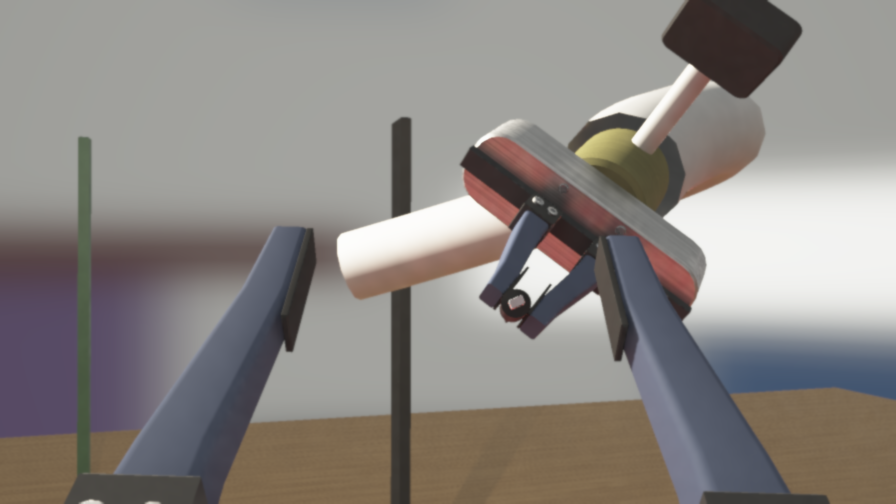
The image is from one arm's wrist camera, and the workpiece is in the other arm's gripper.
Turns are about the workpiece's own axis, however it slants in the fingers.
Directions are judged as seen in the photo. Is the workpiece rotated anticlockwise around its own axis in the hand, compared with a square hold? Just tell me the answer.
No

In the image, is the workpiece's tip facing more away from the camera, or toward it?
Toward

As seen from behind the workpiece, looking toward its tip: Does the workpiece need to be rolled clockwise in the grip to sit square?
Yes

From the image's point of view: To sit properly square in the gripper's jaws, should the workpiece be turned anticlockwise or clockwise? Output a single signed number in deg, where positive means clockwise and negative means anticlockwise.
-29

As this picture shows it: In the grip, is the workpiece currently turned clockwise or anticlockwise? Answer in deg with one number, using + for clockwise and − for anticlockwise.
29
